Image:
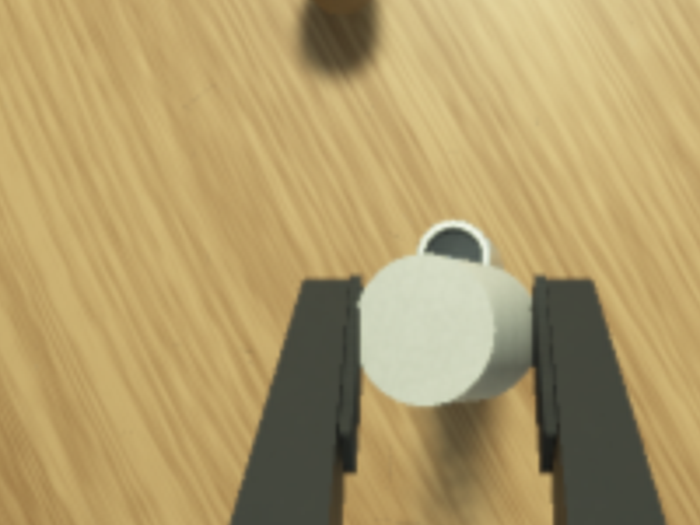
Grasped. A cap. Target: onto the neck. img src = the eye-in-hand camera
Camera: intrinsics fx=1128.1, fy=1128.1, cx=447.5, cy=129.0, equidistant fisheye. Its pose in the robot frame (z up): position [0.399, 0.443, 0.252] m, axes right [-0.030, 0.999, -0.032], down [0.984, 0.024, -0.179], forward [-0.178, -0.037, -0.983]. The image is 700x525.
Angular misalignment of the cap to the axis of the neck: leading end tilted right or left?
right
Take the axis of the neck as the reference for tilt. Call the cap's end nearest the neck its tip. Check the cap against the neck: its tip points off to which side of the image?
Right
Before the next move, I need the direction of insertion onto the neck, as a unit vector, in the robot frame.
[0.00, 0.00, -1.00]
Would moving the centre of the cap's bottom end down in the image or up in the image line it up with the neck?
up
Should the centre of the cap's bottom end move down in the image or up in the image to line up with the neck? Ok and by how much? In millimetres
up, 10.8 mm
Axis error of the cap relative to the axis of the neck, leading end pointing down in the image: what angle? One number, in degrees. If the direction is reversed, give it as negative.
1
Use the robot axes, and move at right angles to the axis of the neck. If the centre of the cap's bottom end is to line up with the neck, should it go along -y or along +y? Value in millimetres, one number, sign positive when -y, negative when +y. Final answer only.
3.8
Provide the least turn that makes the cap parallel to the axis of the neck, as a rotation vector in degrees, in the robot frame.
[-20, 0, 0]
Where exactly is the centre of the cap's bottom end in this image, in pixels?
[476, 332]
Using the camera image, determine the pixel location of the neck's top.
[453, 256]
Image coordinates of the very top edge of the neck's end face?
[453, 219]
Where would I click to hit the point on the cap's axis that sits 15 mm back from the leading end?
[424, 329]
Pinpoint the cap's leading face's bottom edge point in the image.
[475, 399]
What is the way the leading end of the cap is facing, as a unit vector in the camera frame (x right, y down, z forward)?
[0.37, 0.18, 0.91]
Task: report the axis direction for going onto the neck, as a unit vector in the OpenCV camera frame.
[0.03, 0.18, 0.98]
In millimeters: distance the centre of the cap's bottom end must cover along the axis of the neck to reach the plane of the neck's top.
Hard to tell from nearly end-on: about 21 to 39 mm. A side view would help.
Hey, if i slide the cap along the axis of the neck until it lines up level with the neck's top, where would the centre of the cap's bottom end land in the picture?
[477, 332]
